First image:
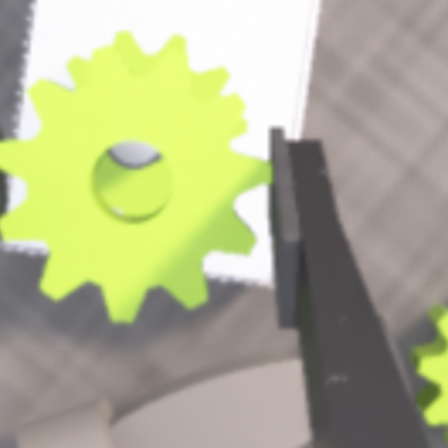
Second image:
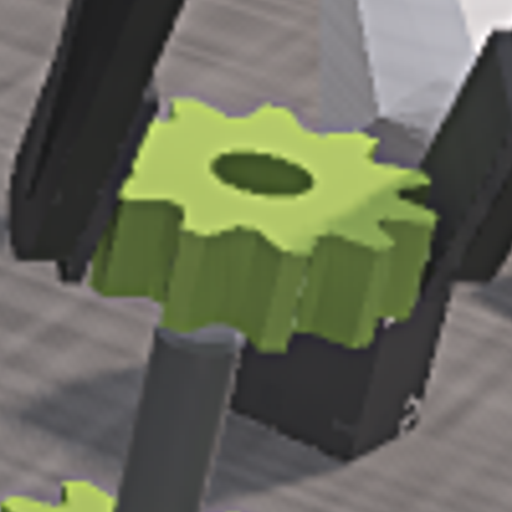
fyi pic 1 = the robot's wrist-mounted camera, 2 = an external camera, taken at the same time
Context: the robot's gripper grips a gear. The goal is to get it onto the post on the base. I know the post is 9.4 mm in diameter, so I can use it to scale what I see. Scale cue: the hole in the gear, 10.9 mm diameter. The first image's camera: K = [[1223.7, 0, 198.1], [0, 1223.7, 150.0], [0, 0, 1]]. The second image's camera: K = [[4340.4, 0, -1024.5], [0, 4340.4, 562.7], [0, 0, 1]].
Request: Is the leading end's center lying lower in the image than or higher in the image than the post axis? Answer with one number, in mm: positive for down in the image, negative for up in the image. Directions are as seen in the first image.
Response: 5.2

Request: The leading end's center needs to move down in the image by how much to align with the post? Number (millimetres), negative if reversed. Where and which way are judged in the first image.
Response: -5.2

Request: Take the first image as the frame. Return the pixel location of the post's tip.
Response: (134, 138)

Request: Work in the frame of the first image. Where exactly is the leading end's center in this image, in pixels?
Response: (135, 177)

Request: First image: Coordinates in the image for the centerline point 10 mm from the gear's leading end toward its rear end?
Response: (132, 181)

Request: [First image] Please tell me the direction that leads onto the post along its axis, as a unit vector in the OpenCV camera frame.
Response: [0.00, -0.04, 1.00]

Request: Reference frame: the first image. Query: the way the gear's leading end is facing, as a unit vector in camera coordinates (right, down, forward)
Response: [0.00, -0.03, 1.00]

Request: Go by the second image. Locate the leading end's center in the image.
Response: (238, 270)

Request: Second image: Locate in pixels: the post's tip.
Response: (201, 327)

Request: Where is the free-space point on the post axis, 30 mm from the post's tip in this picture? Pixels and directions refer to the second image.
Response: (260, 76)

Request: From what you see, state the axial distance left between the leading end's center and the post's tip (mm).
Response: 9.7

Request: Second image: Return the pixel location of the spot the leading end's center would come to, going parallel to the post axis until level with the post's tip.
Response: (219, 350)

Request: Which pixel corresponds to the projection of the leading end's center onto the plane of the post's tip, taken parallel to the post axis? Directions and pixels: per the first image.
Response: (139, 173)

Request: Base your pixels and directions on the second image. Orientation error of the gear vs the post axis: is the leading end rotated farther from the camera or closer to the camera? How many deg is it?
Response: 0 degrees
